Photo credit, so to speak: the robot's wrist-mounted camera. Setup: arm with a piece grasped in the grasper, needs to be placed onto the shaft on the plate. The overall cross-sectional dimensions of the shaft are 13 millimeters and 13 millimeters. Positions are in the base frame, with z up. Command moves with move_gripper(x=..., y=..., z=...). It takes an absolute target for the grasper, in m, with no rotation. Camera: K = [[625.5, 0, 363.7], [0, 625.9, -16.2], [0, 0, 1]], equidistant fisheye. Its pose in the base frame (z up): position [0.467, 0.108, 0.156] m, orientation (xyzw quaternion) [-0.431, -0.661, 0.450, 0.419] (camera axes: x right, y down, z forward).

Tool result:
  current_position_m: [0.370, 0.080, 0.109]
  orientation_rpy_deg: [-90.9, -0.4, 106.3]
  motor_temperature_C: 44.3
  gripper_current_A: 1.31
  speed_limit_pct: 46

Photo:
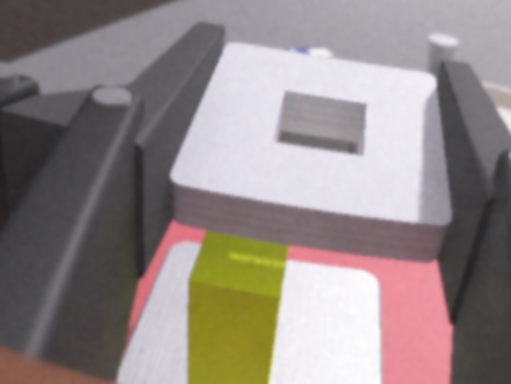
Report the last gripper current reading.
1.31 A
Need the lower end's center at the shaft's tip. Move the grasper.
move_gripper(x=0.388, y=0.076, z=0.099)
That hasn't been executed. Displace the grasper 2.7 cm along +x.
move_gripper(x=0.397, y=0.080, z=0.109)
